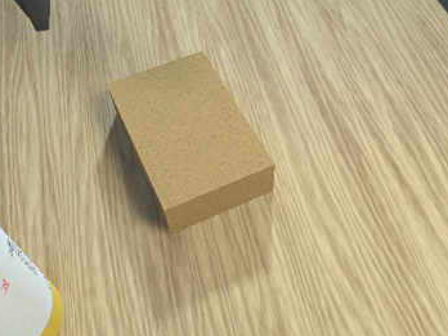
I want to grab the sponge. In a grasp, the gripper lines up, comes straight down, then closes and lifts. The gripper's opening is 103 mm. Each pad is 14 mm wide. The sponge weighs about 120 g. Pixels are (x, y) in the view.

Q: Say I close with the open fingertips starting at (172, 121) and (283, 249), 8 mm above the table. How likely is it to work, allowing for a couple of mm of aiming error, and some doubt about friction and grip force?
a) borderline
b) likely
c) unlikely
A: c
